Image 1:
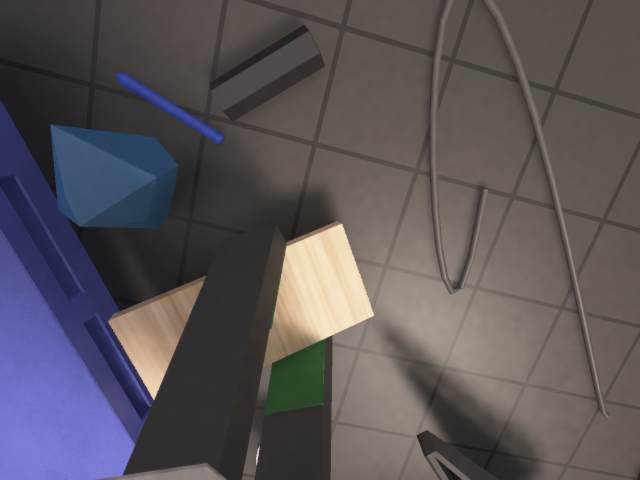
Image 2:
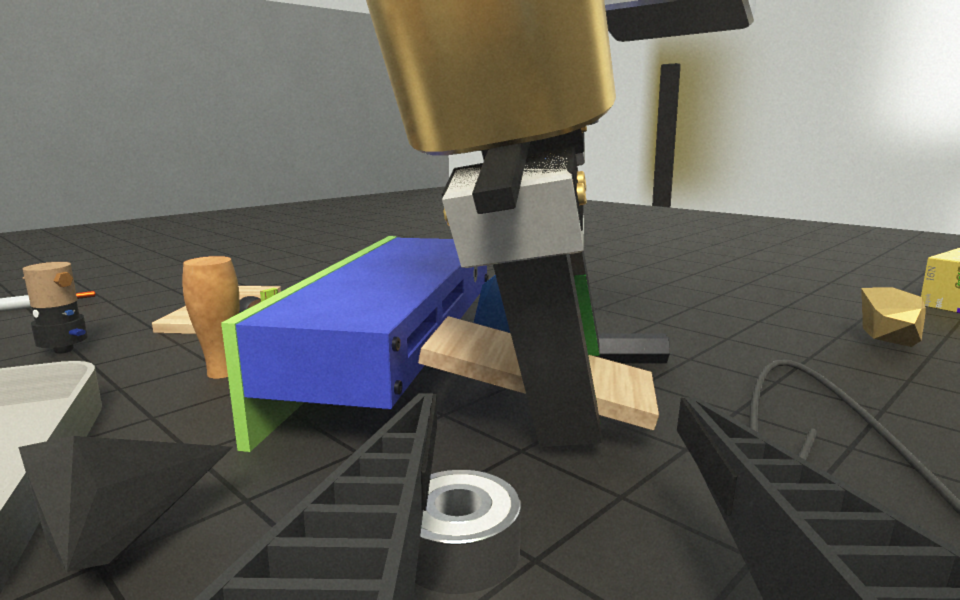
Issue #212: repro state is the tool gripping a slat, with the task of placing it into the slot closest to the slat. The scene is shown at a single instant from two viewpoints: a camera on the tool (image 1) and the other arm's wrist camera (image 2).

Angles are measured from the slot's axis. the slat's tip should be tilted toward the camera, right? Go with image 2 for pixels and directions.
no
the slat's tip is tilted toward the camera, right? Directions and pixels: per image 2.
yes
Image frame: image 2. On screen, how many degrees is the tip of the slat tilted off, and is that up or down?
12°, up
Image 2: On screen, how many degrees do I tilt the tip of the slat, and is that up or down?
12°, down
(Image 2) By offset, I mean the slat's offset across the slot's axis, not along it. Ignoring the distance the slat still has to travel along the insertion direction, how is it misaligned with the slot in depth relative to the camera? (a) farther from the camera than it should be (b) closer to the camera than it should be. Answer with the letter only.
b
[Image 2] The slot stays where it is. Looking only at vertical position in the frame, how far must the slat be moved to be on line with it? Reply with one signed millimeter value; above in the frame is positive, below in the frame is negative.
+2.7 mm
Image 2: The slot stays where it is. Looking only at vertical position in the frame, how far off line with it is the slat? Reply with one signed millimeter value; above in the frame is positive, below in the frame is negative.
-2.7 mm
